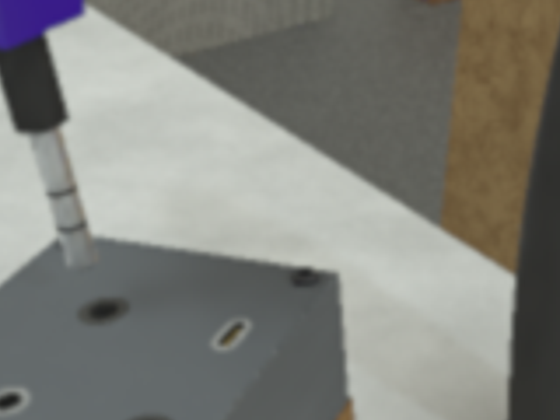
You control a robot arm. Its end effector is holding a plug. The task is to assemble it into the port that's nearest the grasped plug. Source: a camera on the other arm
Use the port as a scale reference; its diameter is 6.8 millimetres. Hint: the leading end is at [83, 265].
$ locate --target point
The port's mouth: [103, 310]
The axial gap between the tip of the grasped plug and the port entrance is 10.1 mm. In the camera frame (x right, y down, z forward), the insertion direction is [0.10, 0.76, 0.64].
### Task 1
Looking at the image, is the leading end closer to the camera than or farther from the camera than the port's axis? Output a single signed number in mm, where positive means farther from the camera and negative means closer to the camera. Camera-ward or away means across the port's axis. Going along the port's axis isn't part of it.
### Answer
2.3
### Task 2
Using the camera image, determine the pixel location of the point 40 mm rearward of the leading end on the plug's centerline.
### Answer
[25, 69]
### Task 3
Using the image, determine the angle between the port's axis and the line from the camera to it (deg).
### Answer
60°
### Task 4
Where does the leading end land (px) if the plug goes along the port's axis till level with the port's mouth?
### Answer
[94, 307]
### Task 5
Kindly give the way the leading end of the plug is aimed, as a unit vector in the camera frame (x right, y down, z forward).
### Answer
[0.14, 0.78, 0.61]
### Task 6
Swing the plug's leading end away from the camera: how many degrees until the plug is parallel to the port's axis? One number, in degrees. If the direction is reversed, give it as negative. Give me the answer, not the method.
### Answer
2
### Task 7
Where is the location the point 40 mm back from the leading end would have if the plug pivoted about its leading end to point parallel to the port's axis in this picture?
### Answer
[33, 70]
